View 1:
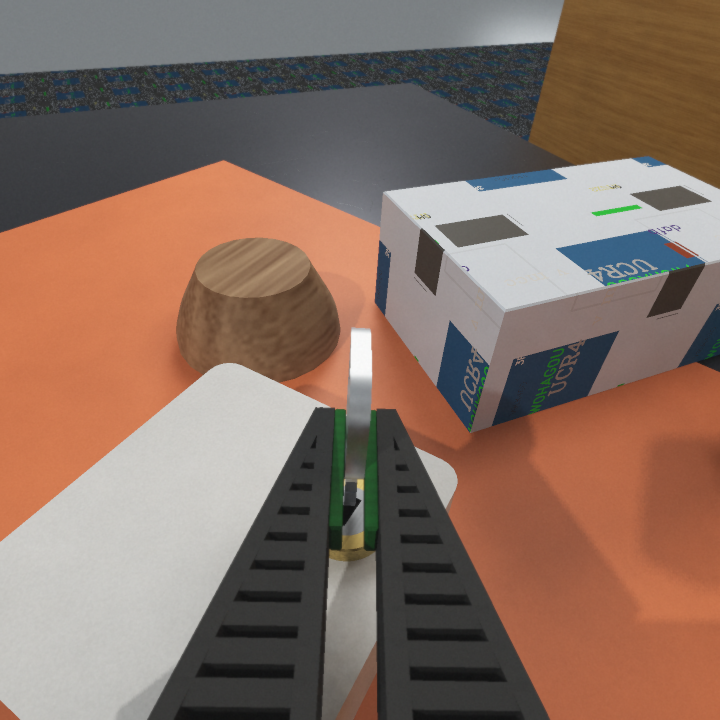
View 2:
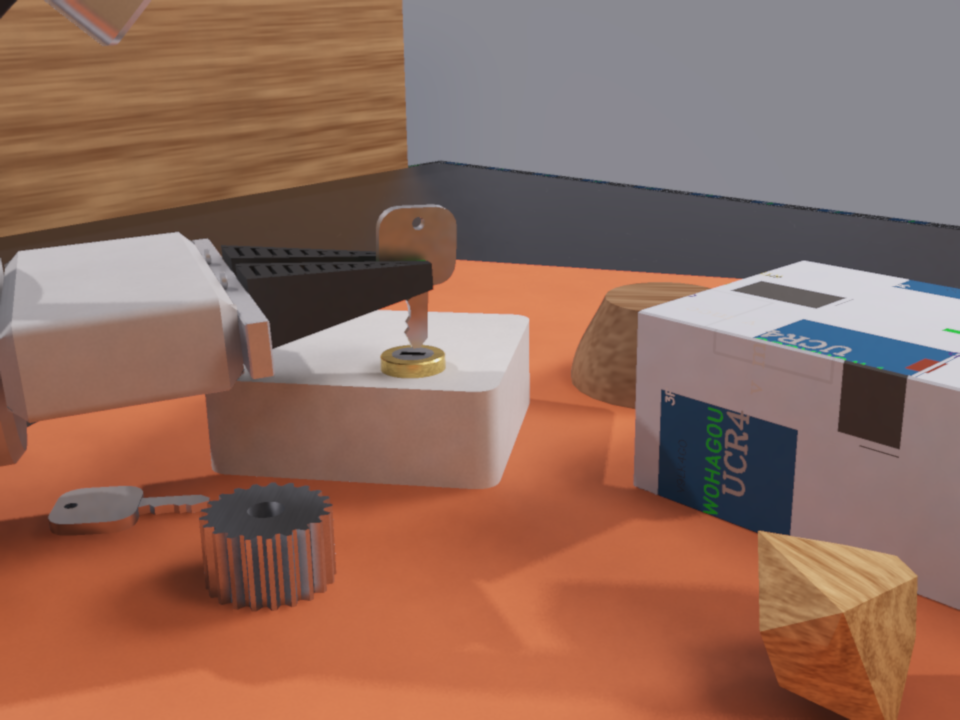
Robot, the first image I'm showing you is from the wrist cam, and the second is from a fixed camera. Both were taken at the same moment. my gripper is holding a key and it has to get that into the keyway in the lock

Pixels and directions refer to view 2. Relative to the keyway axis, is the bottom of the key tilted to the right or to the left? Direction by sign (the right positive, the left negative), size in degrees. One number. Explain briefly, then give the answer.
Bottom at [415, 346]
30 mm back along its center line: [416, 253]
If it were straight, that would be at [412, 253]
The difference has a component of 4.2 px to the right
At about 3.26 px/mm, that's 4.2 / 3.26 = 1.3 mm
Its top leans asin(1.3 / 30) = 2° that way, so its bottom points to the left
Answer: -2
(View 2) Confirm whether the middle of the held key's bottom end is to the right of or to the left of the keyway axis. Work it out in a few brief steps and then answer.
Bottom at [415, 346], keyway at [412, 353]
Gap along the axis ≈ 2.3 mm
Pushed straight in, it lands at [415, 353]
Its miss has a component of 2.7 px to the right
Scale that way ≈ 3.17 px/mm
Offset = 2.7 / 3.17 = 0.9 mm
Answer: Right
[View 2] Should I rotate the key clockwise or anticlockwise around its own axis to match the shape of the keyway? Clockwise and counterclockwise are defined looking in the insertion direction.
Clockwise
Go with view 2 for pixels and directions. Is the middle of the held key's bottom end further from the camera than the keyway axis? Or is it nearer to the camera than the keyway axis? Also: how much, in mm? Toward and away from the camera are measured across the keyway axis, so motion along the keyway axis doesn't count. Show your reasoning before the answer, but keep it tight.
View 2: bottom at [415, 346], keyway at [412, 353]
View 1: bottom at [349, 501], keyway at [347, 509]
Let g be the gap along the axis, d the offset away from view 2's camera, and s the offset to the right in view 2
s ≈ 0.9 mm
In view 2 it looks 2.1 mm out along the axis: 0.95 g + 0.31 d = 2.1
In view 1 it looks 0.4 mm across the axis (right is positive): -0.97 d + 0.26 s = 0.4
Solving: g = 2.3 mm, d = -0.2 mm
Answer: 0.2 mm nearer
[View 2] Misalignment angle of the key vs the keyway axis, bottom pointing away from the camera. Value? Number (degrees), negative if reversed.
0
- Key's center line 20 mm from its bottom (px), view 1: [353, 445]
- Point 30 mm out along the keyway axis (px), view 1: [351, 426]
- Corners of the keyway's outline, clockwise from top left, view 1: [349, 494], [361, 500], [344, 526], [332, 519]
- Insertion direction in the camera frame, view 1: [-0.04, 0.75, 0.67]
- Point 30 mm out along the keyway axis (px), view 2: [409, 261]
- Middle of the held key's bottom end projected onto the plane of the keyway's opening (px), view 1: [349, 507]
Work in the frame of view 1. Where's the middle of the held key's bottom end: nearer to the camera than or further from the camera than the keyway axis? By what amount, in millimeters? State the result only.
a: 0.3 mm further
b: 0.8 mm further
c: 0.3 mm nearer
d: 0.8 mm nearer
b
